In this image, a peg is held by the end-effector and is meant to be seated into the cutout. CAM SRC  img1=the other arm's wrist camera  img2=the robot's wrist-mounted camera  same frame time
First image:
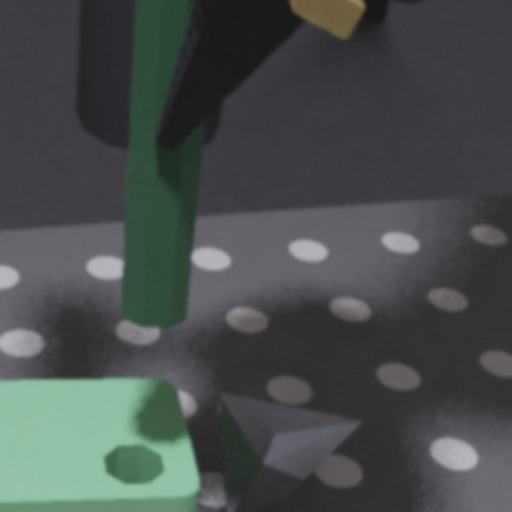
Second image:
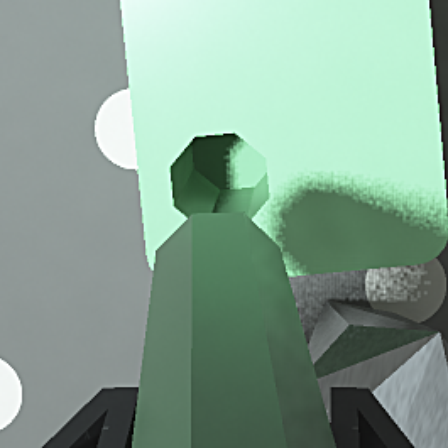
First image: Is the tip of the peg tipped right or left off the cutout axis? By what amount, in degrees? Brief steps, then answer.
Tip at (153, 312)
50 mm back along its center line: (167, 116)
If it were straight, that would be at (170, 126)
The difference has a component of 4.6 px left
At about 4.35 px/mm, that's 4.6 / 4.35 = 1.1 mm
Its back end leans asin(1.1 / 50) = 1° that way, so its tip points right
Answer: Right, 1°
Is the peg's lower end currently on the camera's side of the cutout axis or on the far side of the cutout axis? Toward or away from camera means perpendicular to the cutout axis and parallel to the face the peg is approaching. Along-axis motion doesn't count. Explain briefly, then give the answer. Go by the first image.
The first image: tip at (153, 312), cutout at (134, 464)
The second image: tip at (218, 274), cutout at (219, 182)
Let g be the gap along the axis, d the offset away from the first image's camera, and s the offset to the right in the first image
s ≈ 1.5 mm
In the first image it looks 39.9 mm out along the axis: 0.75 g + 0.66 d = 39.9
In the second image it looks 4.4 mm across the axis (right is positive): 0.96 d + 0.28 s = 4.4
Solving: g = 49.6 mm, d = 4.1 mm
Answer: Far side
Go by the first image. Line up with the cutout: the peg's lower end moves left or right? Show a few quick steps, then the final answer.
Tip at (153, 312), cutout at (134, 464)
Gap along the axis ≈ 49.7 mm
Pushed straight in, it lands at (139, 455)
Its miss has a component of 5.0 px right
Scale that way ≈ 3.4 px/mm
Offset = 5.0 / 3.4 = 1.5 mm
Answer: Left
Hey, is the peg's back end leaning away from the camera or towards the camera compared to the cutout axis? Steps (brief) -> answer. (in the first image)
If it were straight, the peg would be seen about 56° from end-on
It's seen about 62° from end-on
Its back end leans 62 - 56 = 6° away from the camera, so its tip points towards the camera
Answer: Away
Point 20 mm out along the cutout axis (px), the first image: (138, 410)
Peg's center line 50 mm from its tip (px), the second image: (229, 422)
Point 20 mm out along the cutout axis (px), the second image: (209, 209)
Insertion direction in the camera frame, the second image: [0.00, -0.05, 1.00]
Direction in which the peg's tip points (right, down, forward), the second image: [-0.11, -0.04, 0.99]
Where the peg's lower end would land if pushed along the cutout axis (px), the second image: (242, 192)
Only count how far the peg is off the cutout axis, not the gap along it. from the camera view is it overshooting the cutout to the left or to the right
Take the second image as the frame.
to the right
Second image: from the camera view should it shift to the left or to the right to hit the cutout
to the left
